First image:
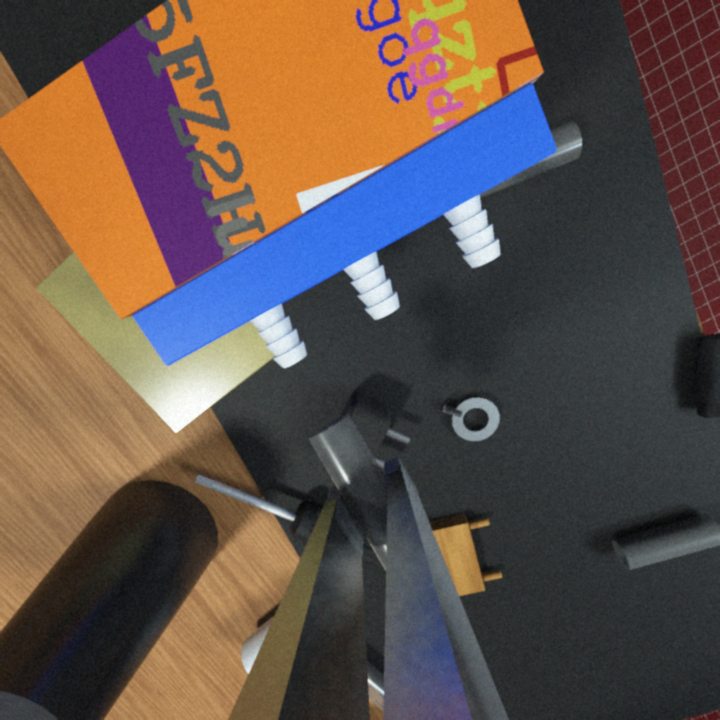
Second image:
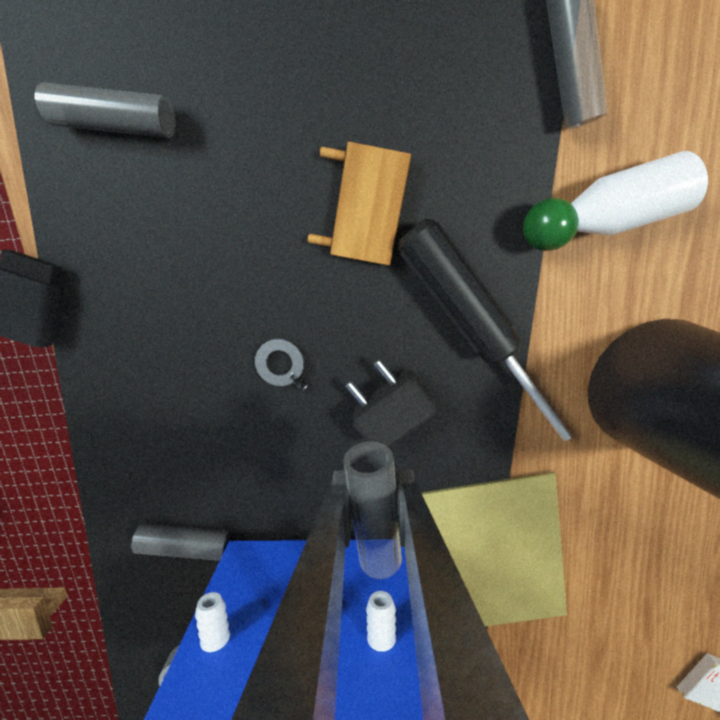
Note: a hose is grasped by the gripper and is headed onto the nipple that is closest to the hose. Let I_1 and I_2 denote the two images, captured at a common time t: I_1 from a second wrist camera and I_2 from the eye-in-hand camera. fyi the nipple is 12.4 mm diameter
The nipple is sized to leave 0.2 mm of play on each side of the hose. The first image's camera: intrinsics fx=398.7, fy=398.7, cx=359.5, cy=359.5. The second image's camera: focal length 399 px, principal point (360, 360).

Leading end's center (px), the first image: (328, 425)
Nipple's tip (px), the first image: (294, 361)
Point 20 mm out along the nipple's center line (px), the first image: (322, 407)
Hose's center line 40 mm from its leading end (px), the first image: (385, 523)
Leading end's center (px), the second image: (380, 558)
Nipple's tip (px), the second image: (380, 600)
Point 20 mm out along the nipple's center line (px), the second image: (380, 561)
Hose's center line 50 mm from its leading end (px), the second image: (369, 466)
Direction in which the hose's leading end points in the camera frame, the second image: [0.10, 0.86, 0.49]
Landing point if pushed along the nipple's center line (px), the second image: (381, 610)
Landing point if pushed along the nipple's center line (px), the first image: (291, 365)

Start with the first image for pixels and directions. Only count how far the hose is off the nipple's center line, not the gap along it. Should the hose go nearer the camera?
No

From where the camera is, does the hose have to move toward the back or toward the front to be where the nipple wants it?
back

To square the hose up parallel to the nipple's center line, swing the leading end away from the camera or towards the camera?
Towards

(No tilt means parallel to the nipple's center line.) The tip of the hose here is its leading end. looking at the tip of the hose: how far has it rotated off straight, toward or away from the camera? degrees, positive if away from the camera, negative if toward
+15°

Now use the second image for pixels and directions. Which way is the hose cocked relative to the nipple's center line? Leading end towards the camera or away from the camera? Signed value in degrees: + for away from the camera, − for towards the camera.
15

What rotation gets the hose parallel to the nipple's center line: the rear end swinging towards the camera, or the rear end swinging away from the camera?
Away

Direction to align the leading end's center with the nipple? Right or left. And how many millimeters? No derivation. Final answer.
Left, 0.2 mm
